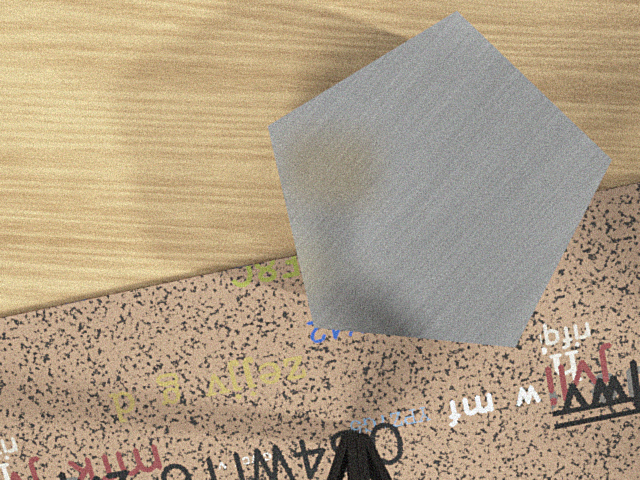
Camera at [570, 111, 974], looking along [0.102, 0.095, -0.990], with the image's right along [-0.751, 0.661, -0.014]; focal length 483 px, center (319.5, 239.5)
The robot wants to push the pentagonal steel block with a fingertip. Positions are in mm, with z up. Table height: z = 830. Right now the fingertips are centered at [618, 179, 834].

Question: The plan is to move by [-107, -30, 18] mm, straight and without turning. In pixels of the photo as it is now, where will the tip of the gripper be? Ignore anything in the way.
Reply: [611, 130]

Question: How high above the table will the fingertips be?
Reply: 22 mm

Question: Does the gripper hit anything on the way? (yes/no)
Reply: yes
